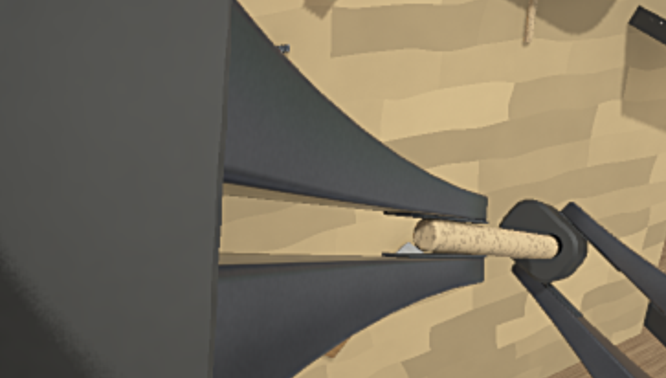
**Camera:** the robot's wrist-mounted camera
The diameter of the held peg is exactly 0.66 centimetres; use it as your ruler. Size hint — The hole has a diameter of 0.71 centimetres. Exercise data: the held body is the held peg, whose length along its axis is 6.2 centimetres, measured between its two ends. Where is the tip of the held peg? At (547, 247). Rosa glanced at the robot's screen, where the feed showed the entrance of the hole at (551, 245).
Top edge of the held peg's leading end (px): (547, 238)
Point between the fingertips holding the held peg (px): (475, 239)
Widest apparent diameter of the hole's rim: 23 px
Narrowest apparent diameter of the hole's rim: 22 px
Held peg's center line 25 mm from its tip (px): (508, 243)
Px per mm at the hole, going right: 3.1
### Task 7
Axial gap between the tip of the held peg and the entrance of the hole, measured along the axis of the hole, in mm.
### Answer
Hard to tell from nearly end-on: about 0 to 15 mm. A side view would settle it.
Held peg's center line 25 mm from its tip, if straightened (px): (525, 247)
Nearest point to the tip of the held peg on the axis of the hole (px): (543, 245)
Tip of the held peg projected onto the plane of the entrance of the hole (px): (555, 247)
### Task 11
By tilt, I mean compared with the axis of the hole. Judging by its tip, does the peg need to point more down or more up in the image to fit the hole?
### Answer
up
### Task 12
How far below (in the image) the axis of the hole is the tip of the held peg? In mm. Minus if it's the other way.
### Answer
+0.6
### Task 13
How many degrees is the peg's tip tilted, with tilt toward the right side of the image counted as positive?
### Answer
10°
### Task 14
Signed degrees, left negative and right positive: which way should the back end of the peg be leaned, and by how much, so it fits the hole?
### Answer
+10°
